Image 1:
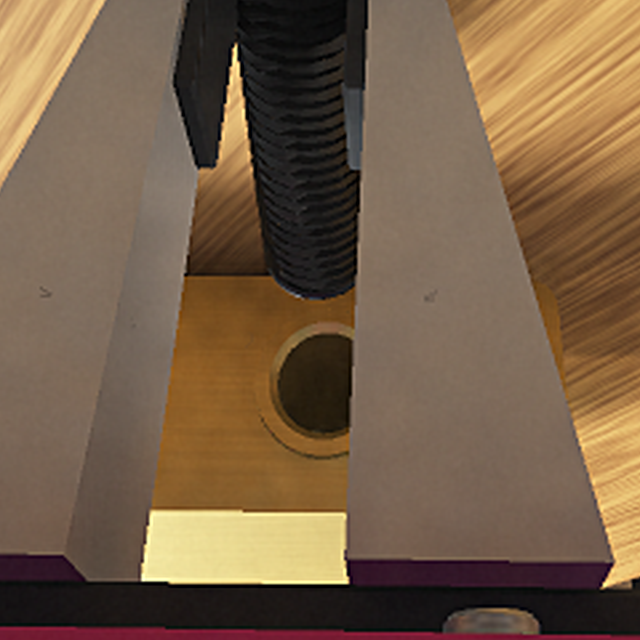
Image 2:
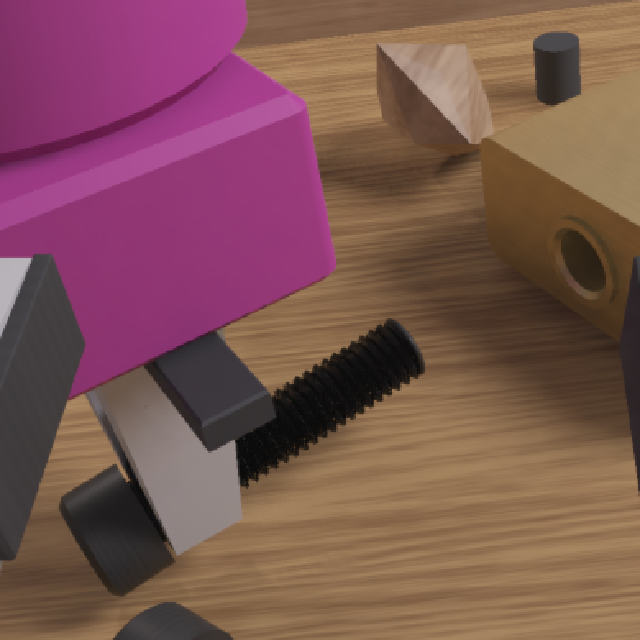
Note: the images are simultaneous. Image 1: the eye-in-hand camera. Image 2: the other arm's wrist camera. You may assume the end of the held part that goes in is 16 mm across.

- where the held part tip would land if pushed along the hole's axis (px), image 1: (336,385)
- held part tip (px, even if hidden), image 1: (319,251)
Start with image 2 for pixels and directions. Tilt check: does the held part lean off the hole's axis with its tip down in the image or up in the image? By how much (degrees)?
4 degrees up
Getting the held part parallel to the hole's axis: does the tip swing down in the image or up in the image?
down
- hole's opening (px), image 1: (325,378)
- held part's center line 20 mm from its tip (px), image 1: (313,167)
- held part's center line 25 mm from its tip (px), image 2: (318,402)
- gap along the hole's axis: 51.7 mm
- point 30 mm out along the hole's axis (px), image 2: (485,314)
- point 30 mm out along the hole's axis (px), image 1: (315,307)
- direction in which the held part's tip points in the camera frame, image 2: [0.80, -0.49, 0.34]
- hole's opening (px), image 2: (578,263)
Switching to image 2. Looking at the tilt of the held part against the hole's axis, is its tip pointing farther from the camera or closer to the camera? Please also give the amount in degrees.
5 degrees closer
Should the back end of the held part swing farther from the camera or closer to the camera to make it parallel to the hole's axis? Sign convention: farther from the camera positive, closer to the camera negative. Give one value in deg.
-5
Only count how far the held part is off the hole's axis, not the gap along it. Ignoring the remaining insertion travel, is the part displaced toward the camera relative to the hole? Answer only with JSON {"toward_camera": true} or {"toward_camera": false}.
{"toward_camera": false}
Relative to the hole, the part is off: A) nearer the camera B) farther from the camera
B
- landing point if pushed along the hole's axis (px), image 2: (573,257)
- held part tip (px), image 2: (407,345)
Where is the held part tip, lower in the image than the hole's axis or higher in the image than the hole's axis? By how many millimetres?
2.2 mm higher
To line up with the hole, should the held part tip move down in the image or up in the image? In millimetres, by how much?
2.2 mm down
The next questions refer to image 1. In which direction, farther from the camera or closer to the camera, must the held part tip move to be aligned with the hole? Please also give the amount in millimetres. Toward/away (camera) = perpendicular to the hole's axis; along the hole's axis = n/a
1.5 mm farther
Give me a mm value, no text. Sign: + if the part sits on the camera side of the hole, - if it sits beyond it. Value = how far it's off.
1.5
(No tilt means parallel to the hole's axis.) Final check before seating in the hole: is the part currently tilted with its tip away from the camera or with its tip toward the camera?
It is tilted with its tip 6° toward the camera.
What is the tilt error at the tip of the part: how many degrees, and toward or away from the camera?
6° toward the camera
